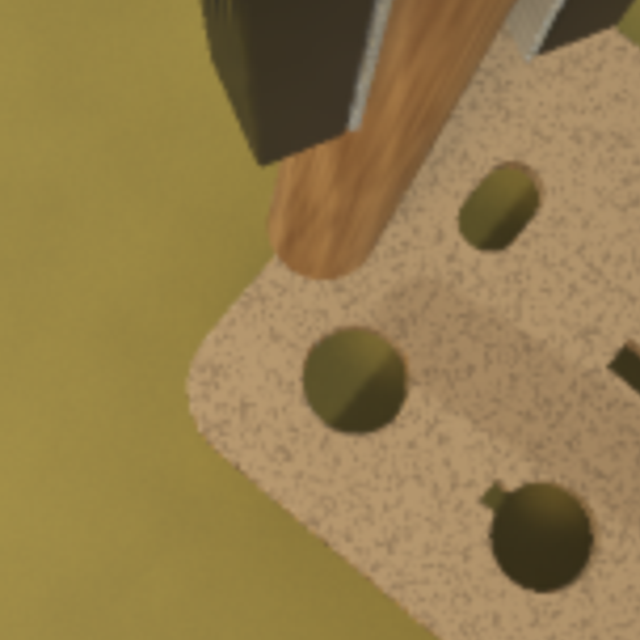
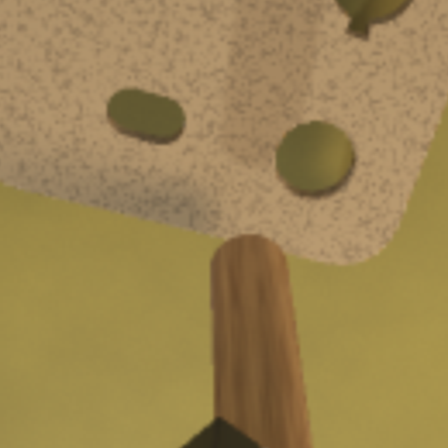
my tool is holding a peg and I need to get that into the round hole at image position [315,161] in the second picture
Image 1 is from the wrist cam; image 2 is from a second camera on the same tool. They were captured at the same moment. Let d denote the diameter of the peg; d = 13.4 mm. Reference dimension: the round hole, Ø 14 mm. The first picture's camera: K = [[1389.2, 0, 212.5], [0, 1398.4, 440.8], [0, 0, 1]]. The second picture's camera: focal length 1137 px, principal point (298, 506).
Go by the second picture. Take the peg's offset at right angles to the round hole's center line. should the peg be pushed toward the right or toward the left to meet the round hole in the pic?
toward the right
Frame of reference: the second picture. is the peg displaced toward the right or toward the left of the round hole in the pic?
toward the left
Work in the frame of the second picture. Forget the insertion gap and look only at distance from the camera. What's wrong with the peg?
Too far from the camera.
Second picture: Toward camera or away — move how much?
10.2 mm toward the camera.
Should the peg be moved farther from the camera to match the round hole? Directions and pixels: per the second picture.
No
